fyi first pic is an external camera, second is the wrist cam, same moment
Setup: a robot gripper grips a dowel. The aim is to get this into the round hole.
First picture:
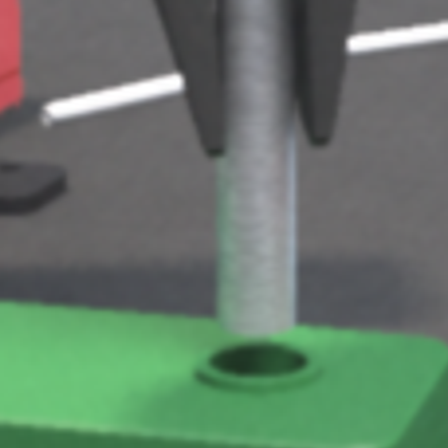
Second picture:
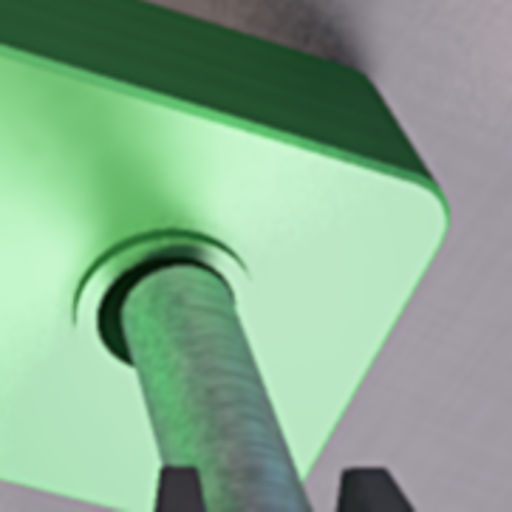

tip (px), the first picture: (256, 323)
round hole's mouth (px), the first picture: (258, 361)
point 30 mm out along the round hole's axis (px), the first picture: (257, 112)
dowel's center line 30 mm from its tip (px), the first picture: (255, 74)
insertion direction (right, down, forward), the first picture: [0.01, 0.94, 0.34]
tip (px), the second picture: (178, 313)
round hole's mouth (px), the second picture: (165, 314)
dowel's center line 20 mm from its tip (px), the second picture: (239, 500)
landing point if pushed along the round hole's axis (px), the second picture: (168, 285)
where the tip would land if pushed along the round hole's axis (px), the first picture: (256, 353)
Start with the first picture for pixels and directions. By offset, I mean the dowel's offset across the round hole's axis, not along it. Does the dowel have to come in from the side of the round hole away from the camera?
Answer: Yes
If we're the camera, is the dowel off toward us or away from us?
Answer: away from us
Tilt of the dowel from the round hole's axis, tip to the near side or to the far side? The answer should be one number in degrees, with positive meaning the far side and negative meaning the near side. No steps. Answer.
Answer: 0
